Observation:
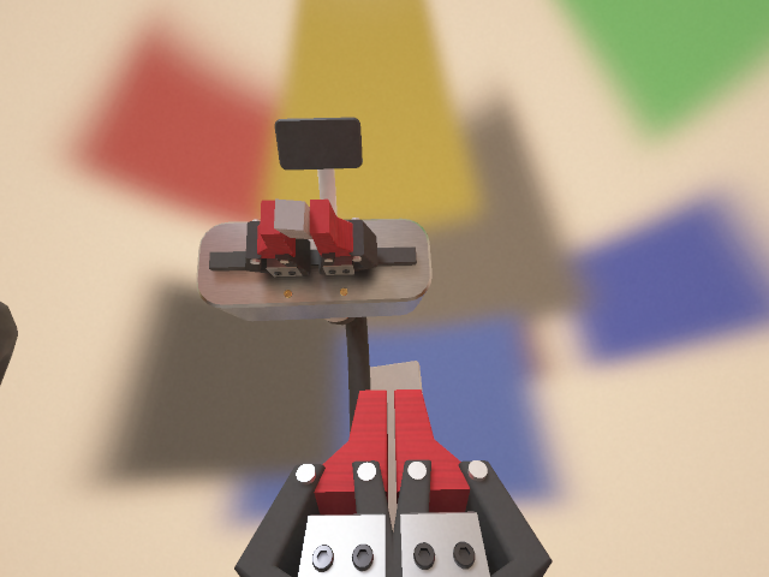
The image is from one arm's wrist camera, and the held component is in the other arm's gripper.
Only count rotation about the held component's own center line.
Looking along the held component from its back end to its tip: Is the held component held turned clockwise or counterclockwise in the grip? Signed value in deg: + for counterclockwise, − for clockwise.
6
